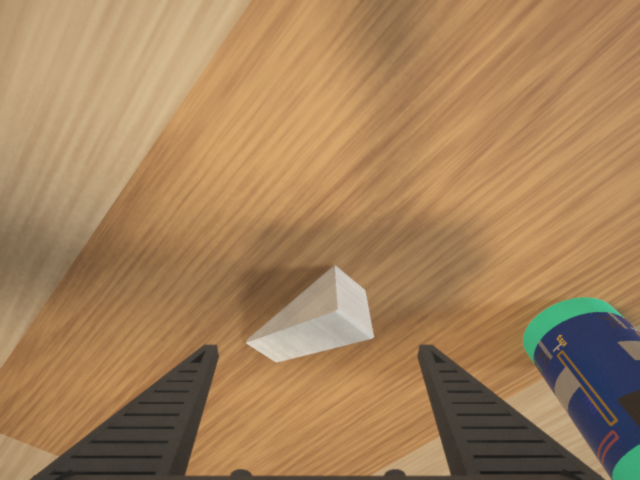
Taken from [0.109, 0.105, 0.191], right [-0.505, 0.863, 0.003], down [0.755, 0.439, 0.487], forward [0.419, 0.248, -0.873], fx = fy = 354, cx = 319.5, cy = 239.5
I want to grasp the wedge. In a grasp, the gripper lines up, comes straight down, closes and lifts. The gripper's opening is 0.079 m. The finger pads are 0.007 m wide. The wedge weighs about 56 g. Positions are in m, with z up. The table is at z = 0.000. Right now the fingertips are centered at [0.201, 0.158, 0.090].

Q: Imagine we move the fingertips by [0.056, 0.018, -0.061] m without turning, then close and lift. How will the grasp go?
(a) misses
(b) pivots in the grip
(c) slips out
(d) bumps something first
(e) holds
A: c

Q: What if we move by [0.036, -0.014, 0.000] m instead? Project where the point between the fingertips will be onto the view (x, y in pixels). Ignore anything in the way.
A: [246, 391]

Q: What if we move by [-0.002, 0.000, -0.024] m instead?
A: [320, 307]

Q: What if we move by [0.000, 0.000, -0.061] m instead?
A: [318, 265]

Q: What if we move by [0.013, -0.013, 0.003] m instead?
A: [272, 364]

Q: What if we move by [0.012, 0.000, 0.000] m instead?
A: [303, 369]

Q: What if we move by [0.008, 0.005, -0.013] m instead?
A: [319, 343]

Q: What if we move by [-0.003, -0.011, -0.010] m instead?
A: [298, 316]

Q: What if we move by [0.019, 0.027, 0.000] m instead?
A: [350, 399]
